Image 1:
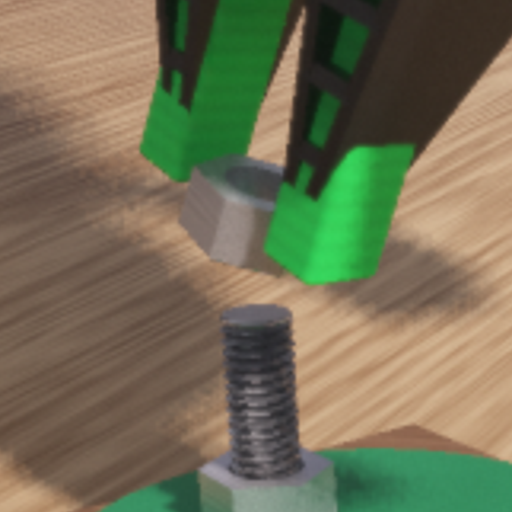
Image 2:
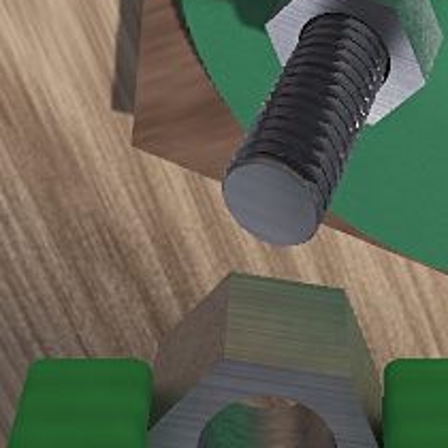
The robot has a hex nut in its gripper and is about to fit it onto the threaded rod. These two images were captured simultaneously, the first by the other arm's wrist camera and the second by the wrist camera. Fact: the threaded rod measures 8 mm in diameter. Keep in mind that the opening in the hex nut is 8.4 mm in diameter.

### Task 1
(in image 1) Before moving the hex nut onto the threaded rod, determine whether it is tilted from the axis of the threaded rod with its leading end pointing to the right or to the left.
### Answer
Left
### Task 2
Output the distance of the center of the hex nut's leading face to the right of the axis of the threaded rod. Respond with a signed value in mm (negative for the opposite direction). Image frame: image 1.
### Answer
-0.5
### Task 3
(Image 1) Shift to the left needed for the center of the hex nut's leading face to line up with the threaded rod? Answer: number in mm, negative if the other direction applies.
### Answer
-0.5
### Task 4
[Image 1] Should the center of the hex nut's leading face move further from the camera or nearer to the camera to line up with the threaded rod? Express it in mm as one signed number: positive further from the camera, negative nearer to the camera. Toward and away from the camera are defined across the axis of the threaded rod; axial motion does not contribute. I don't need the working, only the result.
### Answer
4.7
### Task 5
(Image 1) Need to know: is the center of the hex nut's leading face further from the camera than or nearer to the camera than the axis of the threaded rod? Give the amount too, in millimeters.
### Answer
Nearer, 4.7 mm
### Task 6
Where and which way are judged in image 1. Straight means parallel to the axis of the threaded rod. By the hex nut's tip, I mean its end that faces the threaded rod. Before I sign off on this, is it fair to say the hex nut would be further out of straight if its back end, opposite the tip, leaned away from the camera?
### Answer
No
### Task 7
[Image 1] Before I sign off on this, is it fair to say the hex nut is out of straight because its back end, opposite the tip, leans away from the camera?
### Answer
No
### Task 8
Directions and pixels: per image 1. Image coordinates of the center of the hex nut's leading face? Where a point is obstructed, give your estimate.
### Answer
(247, 243)
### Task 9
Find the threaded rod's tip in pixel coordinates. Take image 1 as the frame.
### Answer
(256, 312)
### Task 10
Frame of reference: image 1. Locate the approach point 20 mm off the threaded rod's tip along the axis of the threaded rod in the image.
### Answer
(246, 126)
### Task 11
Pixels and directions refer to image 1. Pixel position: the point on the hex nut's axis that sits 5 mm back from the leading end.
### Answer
(260, 200)
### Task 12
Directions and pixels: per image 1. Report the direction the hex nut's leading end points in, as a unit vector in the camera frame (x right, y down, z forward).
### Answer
[-0.29, 0.93, 0.23]
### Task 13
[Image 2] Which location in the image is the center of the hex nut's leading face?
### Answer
(269, 356)
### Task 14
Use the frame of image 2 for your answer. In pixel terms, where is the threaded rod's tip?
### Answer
(269, 205)
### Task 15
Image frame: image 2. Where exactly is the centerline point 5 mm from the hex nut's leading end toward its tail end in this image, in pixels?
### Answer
(267, 426)
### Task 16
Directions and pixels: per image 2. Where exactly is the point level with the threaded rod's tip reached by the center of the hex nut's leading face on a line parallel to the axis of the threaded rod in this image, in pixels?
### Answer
(313, 253)
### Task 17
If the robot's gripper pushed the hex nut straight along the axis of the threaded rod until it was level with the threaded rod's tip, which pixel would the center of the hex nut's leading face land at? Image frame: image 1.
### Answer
(252, 324)
